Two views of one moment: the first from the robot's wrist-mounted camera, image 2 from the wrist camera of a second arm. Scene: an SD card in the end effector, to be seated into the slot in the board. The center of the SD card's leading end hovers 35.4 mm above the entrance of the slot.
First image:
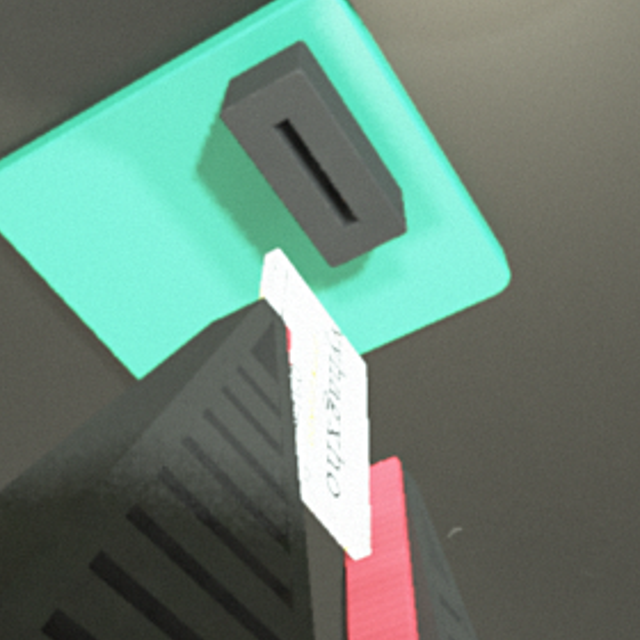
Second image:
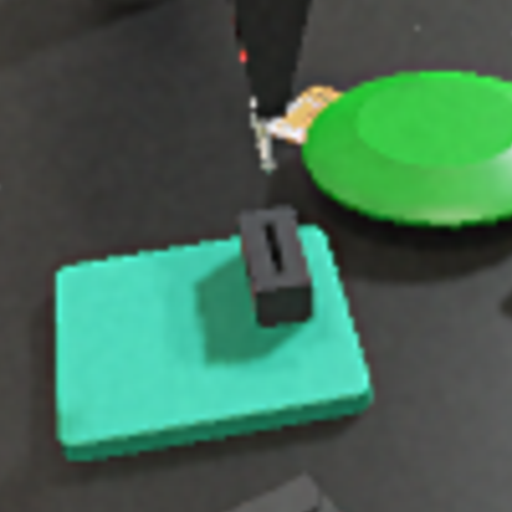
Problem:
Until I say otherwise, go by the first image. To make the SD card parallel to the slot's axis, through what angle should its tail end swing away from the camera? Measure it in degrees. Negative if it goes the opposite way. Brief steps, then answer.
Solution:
If it were straight, the SD card would be seen about 40° from end-on
It's seen about 39° from end-on
Its tail end leans 40 - 39 = 1° nearer to the camera, so its leading end points further from the camera
Answer: 1
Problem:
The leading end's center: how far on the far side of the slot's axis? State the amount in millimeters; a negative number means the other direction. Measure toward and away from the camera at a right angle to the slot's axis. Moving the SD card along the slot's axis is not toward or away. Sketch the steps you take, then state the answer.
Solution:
The first image: leading end at (317, 311), slot at (317, 175)
The second image: leading end at (263, 148), slot at (273, 246)
Let g be the gap along the axis, d the offset away from the first image's camera, and s the offset to the right in the first image
s ≈ 0.5 mm
In the first image it looks 19.5 mm out along the axis: 0.51 g + 0.86 d = 19.5
In the second image it looks 27.2 mm out along the axis: 0.79 g - 0.54 d - 0.28 s = 27.2
Solving: g = 35.7 mm, d = 1.5 mm
Answer: 1.5
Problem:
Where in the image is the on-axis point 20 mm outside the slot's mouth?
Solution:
(315, 240)
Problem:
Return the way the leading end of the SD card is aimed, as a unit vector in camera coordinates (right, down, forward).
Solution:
[0.03, -0.45, 0.89]
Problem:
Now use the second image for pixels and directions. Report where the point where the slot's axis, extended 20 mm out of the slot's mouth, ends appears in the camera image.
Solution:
(268, 191)
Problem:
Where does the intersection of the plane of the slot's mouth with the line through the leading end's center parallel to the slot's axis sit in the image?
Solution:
(273, 250)
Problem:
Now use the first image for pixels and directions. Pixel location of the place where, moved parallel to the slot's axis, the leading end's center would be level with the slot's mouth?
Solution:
(319, 183)
